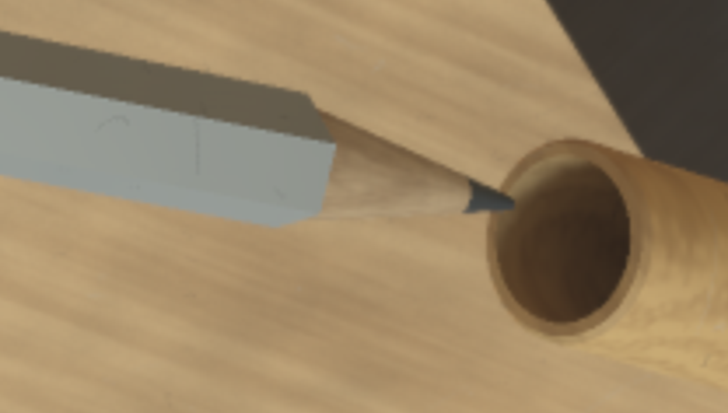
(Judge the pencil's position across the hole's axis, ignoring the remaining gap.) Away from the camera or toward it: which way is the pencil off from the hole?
away
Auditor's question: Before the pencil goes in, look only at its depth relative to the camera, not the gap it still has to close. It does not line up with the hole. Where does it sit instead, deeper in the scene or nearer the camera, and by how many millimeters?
Deeper in the scene, 2 mm
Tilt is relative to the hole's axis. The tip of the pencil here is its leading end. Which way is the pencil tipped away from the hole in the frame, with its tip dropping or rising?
rising
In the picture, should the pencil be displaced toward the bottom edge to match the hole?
Yes
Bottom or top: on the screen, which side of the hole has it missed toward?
top
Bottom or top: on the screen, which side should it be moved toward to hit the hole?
bottom
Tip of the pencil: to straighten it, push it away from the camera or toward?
Away
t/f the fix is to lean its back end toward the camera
true
